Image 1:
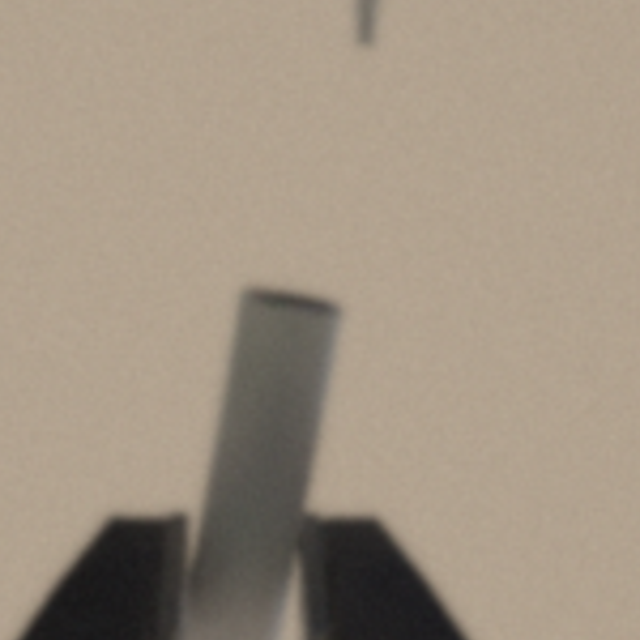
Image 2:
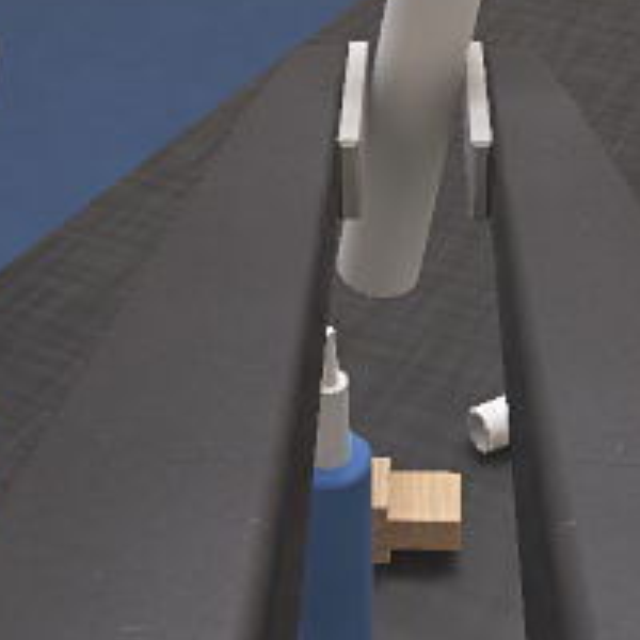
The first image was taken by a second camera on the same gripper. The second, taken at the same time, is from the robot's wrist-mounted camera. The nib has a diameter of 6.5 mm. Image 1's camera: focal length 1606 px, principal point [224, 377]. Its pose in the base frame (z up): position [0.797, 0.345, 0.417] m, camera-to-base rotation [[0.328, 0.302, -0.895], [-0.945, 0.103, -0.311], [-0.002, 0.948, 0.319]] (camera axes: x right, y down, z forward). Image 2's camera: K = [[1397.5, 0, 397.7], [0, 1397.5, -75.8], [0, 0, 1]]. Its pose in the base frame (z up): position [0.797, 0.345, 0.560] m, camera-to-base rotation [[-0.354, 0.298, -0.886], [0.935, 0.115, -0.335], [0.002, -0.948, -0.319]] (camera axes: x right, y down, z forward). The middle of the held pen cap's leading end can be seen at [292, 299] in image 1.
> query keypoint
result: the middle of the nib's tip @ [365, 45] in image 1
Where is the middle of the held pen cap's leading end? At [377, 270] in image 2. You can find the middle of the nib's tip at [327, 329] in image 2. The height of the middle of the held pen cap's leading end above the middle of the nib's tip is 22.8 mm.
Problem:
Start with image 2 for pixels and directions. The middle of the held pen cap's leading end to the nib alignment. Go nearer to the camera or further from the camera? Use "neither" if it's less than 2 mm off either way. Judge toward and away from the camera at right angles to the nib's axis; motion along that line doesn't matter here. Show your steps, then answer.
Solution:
Image 2: leading end at [377, 270], nib at [327, 329]
Image 1: leading end at [292, 299], nib at [365, 45]
Let g be the gap along the axis, d the offset away from image 2's camera, and s the offset to the right in image 2
s ≈ 7.0 mm
In image 2 it looks 7.2 mm out along the axis: 0.82 g + 0.57 d - 0.01 s = 7.2
In image 1 it looks 25.1 mm out along the axis: 0.99 g - 0.12 d = 25.1
Solving: g = 22.9 mm, d = -20.2 mm
Final answer: further

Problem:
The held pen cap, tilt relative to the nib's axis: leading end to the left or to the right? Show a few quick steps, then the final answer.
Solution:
Leading end at [377, 270]
30 mm back along its center line: [417, 74]
If it were straight, that would be at [376, 55]
The difference has a component of 40.1 px to the right
At about 8.31 px/mm, that's 40.1 / 8.31 = 4.8 mm
Its back end leans asin(4.8 / 30) = 9° that way, so its leading end points to the left
Final answer: left

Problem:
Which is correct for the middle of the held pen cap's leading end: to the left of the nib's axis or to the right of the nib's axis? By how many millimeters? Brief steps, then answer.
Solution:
Leading end at [377, 270], nib at [327, 329]
Gap along the axis ≈ 22.8 mm
Pushed straight on, it lands at [377, 418]
Its miss has a component of 49.7 px to the right
Scale that way ≈ 7.13 px/mm
Offset = 49.7 / 7.13 = 7.0 mm
Final answer: 7.0 mm right

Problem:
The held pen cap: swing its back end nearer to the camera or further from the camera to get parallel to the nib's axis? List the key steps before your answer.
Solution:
If it were straight, the held pen cap would be seen about 57° from end-on
It's seen about 50° from end-on
Its back end leans 57 - 50 = 7° nearer to the camera, so its leading end points further from the camera
Final answer: further
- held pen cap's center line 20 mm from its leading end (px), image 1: [257, 488]
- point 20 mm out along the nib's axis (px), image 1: [359, 226]
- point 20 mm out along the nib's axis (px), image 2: [325, 209]
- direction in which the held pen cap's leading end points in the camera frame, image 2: [-0.17, 0.88, 0.44]
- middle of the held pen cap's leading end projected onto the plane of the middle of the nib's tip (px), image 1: [295, 70]

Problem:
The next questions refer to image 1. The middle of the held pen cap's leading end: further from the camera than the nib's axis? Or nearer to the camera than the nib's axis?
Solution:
nearer

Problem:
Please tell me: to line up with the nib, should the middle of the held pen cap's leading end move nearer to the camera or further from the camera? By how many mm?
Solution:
20.2 mm further
